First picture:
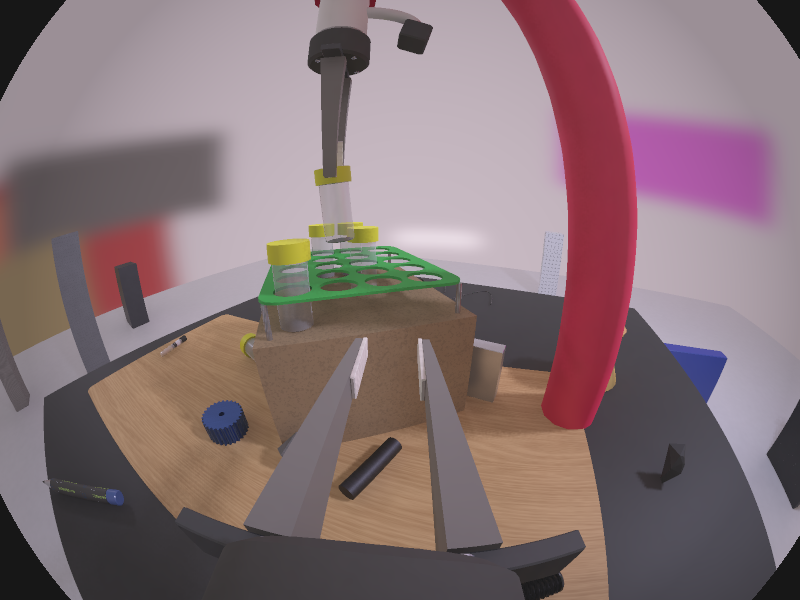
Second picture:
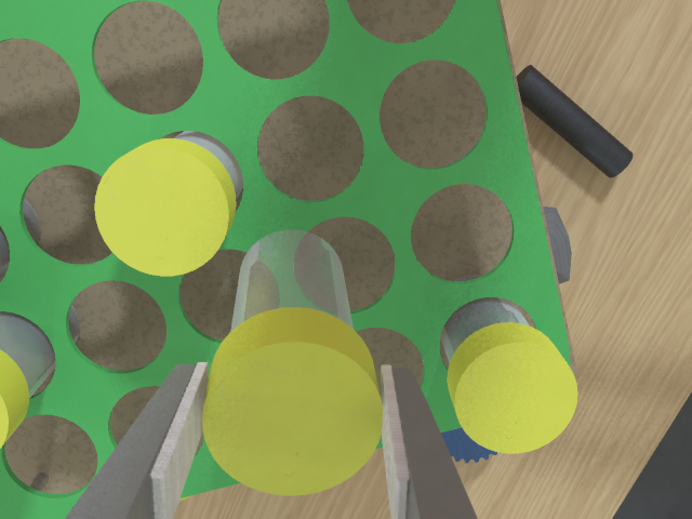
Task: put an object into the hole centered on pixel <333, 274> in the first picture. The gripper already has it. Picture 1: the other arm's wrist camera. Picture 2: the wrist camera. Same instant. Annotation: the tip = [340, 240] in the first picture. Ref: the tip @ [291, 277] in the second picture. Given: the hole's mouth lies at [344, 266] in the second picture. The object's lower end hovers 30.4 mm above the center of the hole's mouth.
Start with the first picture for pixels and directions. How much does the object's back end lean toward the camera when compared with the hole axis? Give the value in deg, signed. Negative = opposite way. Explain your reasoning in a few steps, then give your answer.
If it were straight, the object would be seen about 83° from end-on
It's seen about 80° from end-on
Its back end leans 83 - 80 = 3° toward the camera, so its tip points away from the camera
Answer: 3

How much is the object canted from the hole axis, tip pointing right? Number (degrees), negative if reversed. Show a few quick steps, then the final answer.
Tip at [340, 240]
50 mm back along its center line: [334, 189]
If it were straight, that would be at [339, 189]
The difference has a component of 5.1 px left
At about 1.04 px/mm, that's 5.1 / 1.04 = 4.9 mm
Its back end leans asin(4.9 / 50) = 6° that way, so its tip points right
Answer: 6

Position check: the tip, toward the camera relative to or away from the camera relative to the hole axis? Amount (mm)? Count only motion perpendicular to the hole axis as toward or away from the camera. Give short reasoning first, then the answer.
The first picture: tip at [340, 240], hole at [333, 274]
The second picture: tip at [291, 277], hole at [344, 266]
Let g be the gap along the axis, d the offset away from the first picture's camera, and s the offset to the right in the first picture
s ≈ 8.6 mm
In the first picture it looks 32.9 mm out along the axis: 0.97 g + 0.24 d = 32.9
In the second picture it looks -14.9 mm across the axis (right is positive): -0.99 d - 0.11 s = -14.9
Solving: g = 30.4 mm, d = 14.1 mm
Answer: Away, 14.1 mm

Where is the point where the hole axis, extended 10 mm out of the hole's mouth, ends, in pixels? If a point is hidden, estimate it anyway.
[332, 263]

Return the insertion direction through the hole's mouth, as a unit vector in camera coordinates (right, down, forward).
[-0.01, 0.94, 0.33]

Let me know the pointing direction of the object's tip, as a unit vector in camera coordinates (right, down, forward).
[0.07, 0.92, 0.39]

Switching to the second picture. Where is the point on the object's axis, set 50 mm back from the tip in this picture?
[292, 367]

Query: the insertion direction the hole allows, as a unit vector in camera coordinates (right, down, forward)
[-0.01, -0.28, 0.96]

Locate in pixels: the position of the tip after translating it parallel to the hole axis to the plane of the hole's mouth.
[297, 247]

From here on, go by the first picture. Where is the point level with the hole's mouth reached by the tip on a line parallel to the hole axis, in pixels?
[341, 270]

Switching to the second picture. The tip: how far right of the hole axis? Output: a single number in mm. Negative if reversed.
-15.6

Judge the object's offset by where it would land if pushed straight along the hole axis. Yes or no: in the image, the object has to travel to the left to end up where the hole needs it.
No
